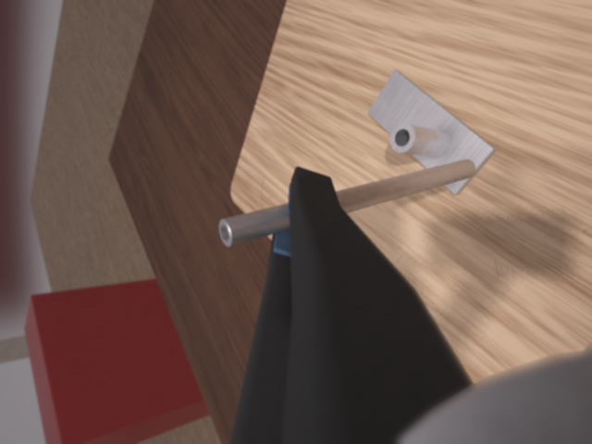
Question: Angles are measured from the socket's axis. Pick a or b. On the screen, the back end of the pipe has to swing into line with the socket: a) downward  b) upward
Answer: b
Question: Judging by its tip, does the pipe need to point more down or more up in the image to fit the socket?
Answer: down
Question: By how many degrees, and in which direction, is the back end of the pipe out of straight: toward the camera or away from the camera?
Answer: 7°, away from the camera
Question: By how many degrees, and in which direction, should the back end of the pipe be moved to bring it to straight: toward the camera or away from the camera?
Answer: 7°, toward the camera
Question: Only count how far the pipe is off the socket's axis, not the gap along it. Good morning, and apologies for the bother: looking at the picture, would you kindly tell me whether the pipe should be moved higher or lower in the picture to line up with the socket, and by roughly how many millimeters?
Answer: Higher, by 10.1 mm
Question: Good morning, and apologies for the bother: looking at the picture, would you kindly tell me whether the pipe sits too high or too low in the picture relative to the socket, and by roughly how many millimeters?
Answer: Too low, by 10.1 mm
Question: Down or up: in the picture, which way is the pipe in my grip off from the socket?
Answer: down
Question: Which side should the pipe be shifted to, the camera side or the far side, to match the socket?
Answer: The far side, 39.0 mm.
